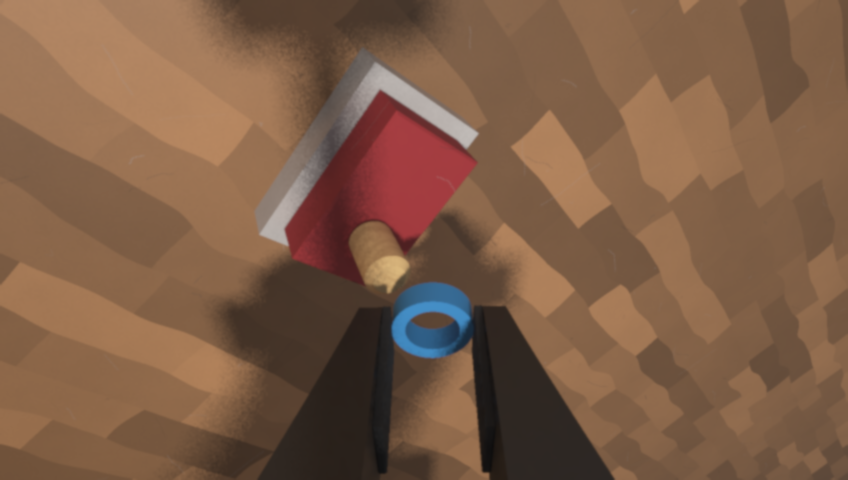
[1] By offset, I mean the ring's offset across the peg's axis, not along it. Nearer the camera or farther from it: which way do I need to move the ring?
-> Nearer the camera.
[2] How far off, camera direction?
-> 6.7 mm too far from the camera.
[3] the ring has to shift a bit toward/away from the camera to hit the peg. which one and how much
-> toward, 6.7 mm
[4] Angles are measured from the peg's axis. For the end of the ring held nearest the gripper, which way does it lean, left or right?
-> left
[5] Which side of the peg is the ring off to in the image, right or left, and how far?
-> Right, 6.4 mm
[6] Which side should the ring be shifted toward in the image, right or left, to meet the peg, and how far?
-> Left, 6.4 mm
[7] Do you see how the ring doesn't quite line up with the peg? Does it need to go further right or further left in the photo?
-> It needs to go further left.
